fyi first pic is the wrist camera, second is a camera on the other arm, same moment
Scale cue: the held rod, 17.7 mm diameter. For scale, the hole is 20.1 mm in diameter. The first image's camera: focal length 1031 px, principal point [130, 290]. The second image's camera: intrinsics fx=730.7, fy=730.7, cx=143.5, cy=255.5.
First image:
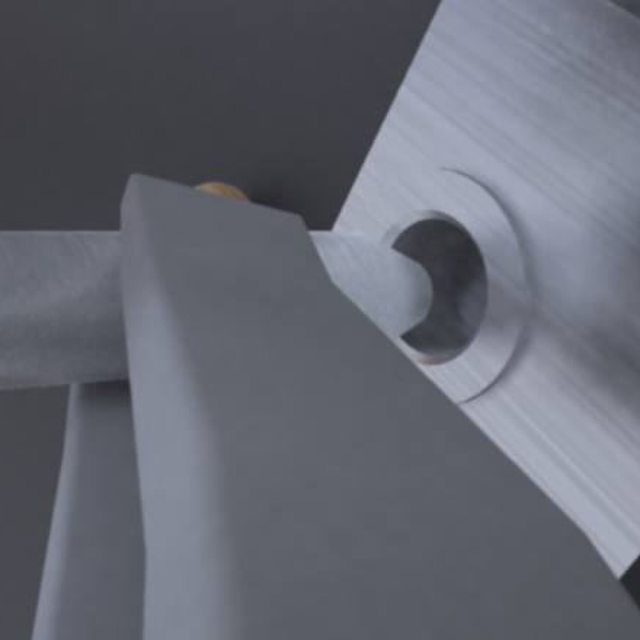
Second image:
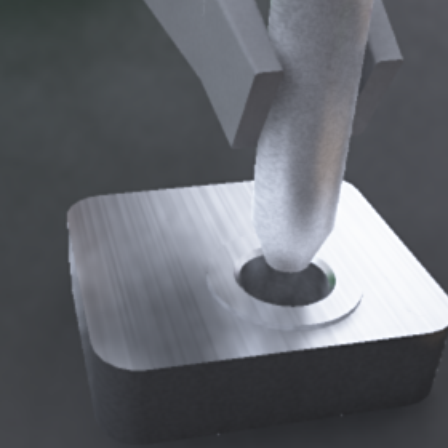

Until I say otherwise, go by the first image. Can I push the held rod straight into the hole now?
Yes. It's lined up and straight, so guide it straight in.
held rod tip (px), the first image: [407, 292]
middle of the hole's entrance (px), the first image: [425, 287]
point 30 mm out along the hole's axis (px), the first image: [261, 295]
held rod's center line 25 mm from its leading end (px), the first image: [270, 298]
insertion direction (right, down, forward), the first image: [0.86, -0.04, 0.51]
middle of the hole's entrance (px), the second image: [284, 274]
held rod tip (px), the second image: [287, 259]
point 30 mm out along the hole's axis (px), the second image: [300, 154]
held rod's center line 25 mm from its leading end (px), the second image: [300, 158]
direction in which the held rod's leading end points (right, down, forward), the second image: [0.01, 0.82, 0.58]
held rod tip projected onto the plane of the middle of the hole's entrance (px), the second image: [285, 273]
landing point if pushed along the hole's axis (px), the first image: [425, 291]
